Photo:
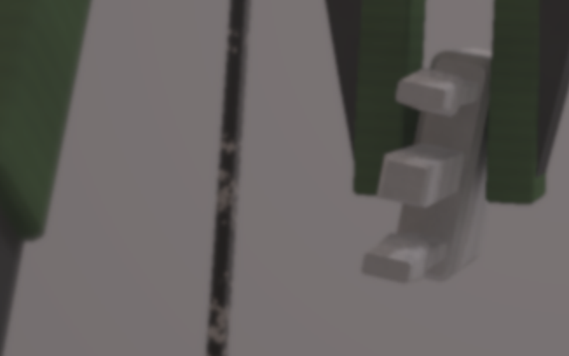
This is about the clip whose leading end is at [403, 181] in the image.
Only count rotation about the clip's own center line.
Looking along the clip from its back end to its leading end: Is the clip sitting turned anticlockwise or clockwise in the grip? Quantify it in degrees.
9° anticlockwise

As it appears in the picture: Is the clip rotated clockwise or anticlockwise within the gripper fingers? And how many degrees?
9° clockwise

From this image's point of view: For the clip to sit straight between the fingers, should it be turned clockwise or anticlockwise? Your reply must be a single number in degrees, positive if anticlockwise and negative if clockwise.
9
